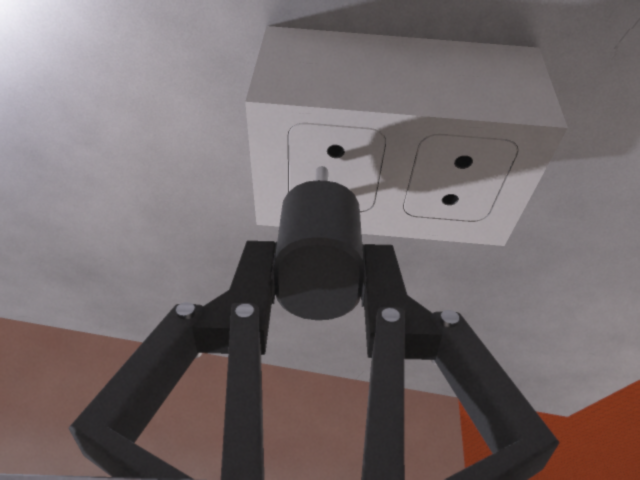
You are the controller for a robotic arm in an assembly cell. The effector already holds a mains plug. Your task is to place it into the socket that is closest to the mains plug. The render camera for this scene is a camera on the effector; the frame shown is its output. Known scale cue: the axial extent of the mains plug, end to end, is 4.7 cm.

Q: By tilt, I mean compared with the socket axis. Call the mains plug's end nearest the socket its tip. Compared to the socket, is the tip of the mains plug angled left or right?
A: Left.

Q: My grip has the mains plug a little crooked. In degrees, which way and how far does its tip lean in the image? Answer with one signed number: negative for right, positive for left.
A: 3°

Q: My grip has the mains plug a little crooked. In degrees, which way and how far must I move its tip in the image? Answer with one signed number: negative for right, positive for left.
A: -3°

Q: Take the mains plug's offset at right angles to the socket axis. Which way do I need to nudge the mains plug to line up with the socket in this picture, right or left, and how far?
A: Right, 3.8 mm

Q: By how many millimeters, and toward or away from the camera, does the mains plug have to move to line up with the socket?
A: 4.0 mm toward the camera.

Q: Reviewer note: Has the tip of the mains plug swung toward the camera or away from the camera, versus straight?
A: The tip has swung 12° away from the camera.

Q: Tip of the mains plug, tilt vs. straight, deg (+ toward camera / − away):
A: -12°
